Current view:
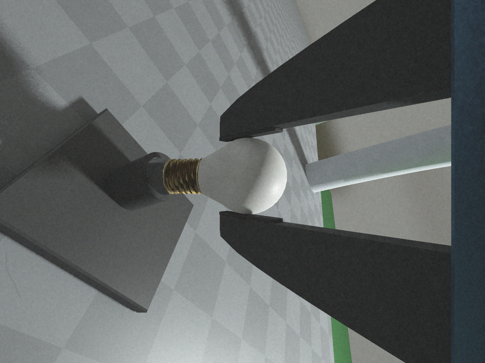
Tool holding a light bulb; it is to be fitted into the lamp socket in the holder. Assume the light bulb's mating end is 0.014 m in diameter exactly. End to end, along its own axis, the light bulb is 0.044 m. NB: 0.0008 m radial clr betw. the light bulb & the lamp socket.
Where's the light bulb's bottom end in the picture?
[170, 176]
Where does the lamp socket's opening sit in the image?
[162, 175]
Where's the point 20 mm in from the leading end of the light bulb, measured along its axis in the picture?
[219, 176]
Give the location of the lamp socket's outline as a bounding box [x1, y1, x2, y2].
[146, 157, 176, 194]
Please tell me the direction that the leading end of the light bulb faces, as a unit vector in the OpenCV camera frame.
[-0.98, 0.00, 0.21]
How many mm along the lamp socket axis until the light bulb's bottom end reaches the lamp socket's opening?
3.9 mm
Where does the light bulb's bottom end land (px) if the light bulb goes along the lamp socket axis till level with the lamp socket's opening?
[163, 178]
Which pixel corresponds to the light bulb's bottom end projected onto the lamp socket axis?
[169, 173]
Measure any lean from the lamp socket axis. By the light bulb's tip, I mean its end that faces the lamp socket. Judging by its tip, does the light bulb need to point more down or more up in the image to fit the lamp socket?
down
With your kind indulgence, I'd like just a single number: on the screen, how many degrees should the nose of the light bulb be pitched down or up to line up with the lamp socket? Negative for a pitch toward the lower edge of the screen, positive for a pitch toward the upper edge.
-18.1°
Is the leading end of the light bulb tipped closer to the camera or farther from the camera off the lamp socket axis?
Closer
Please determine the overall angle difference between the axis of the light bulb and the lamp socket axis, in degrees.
22.0
